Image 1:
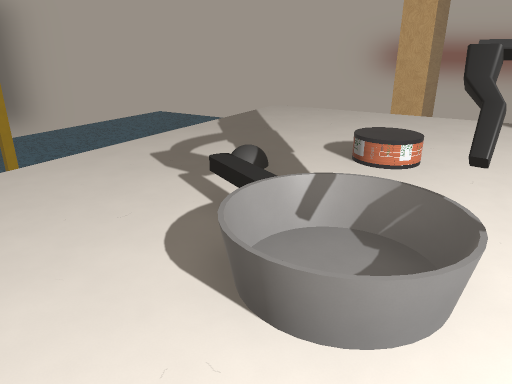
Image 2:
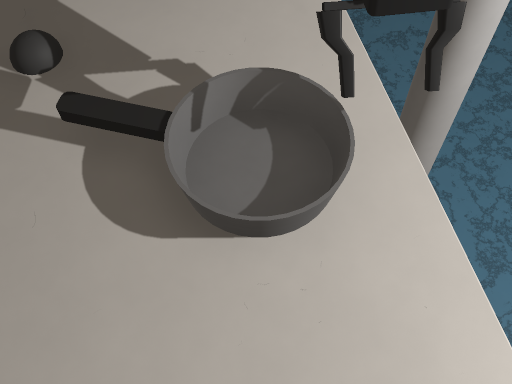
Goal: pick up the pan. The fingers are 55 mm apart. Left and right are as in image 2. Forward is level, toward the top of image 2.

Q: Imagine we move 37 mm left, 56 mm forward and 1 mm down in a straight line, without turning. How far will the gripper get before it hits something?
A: All the way
